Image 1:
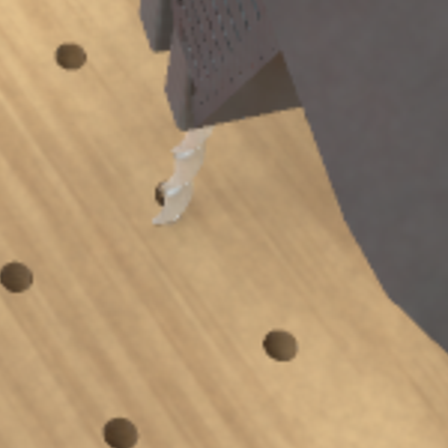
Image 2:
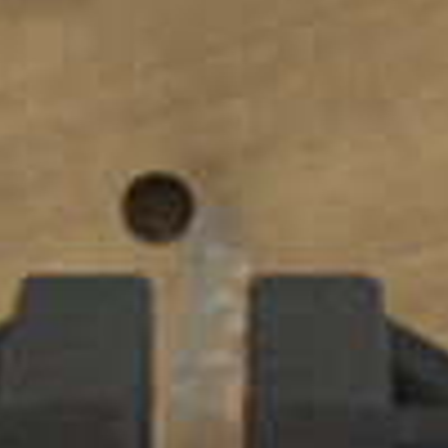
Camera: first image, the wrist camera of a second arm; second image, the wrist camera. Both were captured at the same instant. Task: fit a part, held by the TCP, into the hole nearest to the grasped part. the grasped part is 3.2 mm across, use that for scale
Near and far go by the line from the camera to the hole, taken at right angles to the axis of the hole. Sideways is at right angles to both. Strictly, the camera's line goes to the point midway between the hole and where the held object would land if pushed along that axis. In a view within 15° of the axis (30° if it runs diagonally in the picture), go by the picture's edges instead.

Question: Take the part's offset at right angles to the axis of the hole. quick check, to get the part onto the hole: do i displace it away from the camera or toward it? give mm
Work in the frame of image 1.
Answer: away from the camera, 2.9 mm

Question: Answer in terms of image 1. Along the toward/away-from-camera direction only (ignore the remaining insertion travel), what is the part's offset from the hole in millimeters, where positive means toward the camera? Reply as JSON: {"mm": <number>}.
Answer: {"mm": 2.9}

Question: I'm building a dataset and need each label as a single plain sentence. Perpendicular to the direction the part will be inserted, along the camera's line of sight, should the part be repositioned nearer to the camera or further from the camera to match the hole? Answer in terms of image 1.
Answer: It should be repositioned further from the camera.
